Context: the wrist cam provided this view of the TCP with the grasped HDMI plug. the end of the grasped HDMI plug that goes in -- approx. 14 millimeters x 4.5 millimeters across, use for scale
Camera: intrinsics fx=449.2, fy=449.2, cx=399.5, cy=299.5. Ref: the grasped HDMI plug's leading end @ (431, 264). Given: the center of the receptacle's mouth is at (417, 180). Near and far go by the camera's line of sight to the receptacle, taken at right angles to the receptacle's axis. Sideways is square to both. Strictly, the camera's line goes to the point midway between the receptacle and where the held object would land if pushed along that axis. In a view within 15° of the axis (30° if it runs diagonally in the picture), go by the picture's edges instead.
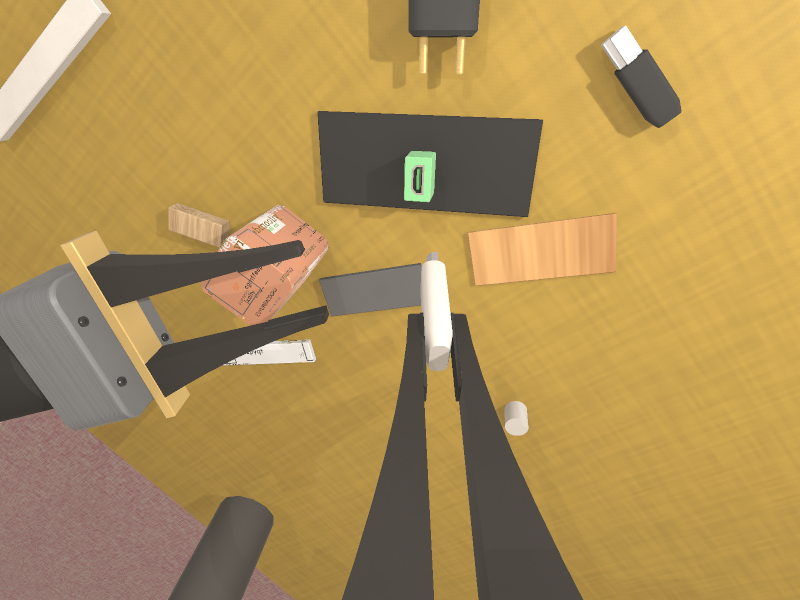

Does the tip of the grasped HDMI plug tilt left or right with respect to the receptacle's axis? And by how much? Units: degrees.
Left, 16°
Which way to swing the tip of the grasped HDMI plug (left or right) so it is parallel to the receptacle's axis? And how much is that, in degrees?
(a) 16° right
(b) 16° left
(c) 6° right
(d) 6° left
a
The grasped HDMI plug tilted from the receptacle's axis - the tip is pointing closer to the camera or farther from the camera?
Closer
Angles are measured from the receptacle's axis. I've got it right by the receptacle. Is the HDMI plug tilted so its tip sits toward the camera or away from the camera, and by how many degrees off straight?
Tip toward the camera, 11°
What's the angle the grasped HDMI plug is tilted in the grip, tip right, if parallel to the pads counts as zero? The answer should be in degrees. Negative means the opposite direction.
0
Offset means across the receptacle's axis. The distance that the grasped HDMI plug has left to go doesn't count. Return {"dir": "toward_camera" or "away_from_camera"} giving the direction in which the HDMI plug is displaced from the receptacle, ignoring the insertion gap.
{"dir": "away_from_camera"}
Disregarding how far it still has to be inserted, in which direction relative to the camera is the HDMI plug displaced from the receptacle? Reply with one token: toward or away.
away
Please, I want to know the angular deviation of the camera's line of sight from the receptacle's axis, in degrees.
16°
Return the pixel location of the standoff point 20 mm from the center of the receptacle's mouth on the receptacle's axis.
(411, 188)
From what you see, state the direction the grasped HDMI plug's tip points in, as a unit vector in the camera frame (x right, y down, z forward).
[0.00, -0.70, 0.71]
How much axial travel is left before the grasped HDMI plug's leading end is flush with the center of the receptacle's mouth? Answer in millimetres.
74.1 mm
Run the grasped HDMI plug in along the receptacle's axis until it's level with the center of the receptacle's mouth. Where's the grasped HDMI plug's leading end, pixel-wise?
(448, 213)
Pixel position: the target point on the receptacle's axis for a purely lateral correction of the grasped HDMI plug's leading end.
(389, 221)
